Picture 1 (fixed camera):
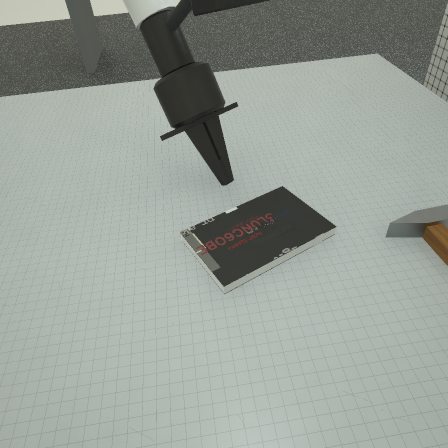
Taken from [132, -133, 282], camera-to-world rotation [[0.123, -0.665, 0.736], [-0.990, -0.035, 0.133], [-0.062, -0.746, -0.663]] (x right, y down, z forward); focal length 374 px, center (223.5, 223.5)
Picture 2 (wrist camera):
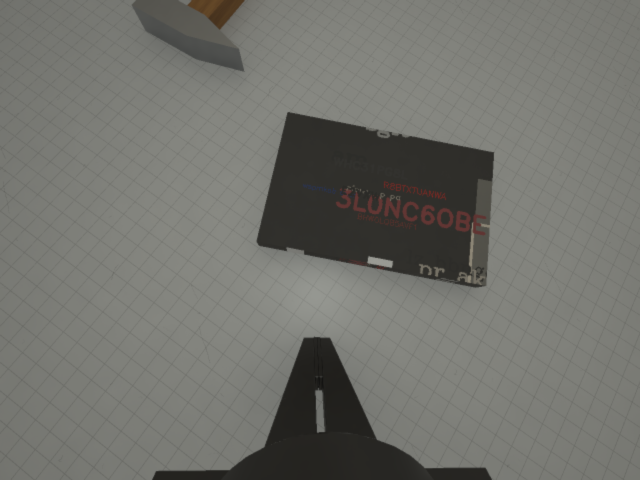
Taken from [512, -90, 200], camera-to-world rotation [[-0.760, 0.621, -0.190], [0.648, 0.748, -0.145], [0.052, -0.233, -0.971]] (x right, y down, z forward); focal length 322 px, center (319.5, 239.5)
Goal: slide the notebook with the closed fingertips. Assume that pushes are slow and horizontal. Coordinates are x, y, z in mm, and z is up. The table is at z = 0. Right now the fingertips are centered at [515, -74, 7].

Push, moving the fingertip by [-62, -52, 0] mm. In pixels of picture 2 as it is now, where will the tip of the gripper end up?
[337, 211]

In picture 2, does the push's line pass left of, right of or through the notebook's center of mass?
Left of it

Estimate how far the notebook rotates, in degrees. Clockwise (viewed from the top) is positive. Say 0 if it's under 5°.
14

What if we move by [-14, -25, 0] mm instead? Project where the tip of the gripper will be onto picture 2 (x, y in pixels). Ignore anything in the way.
[307, 292]

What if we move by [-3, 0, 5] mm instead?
[320, 339]

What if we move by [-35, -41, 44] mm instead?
[320, 233]
